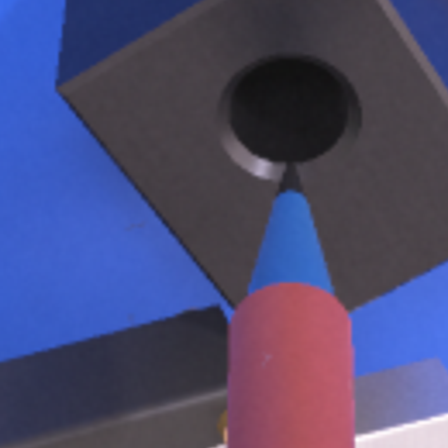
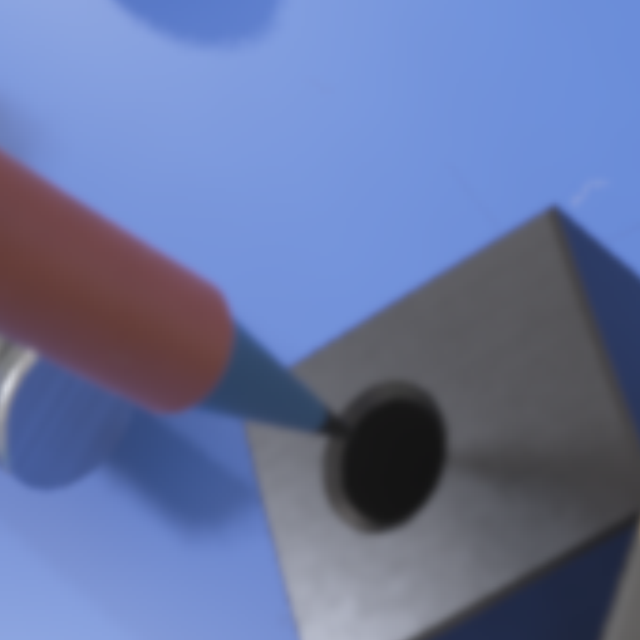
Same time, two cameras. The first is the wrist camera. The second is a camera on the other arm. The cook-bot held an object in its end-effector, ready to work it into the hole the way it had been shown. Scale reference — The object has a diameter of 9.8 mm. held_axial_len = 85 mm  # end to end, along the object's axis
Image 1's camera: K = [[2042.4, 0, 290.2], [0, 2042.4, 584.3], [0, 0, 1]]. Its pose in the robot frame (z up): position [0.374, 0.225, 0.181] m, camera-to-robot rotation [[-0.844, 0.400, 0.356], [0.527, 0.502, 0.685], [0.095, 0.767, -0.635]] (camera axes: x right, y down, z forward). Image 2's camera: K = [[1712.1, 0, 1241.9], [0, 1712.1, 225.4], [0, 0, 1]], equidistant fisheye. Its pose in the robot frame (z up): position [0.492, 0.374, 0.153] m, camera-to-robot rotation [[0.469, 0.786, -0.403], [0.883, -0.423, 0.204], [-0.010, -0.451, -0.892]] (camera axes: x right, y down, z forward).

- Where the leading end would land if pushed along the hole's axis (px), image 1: (289, 129)
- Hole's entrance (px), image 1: (288, 119)
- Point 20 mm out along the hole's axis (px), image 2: (234, 378)
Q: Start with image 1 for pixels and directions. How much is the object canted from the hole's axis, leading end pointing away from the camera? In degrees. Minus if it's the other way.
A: -3
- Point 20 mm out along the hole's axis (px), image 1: (293, 245)
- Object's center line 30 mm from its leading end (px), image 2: (110, 307)
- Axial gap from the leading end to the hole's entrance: 6.4 mm
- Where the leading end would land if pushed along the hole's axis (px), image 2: (393, 457)
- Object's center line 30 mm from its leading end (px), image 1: (290, 392)
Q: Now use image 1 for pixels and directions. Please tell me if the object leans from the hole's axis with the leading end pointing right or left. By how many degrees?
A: Right, 1°
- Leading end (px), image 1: (290, 167)
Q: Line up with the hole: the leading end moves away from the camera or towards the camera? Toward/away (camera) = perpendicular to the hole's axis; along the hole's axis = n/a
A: Towards
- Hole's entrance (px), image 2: (383, 456)
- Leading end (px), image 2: (349, 434)
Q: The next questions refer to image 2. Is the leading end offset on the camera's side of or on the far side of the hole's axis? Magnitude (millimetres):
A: Camera's side, 1.0 mm
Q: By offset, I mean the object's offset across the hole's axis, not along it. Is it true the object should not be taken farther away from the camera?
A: No
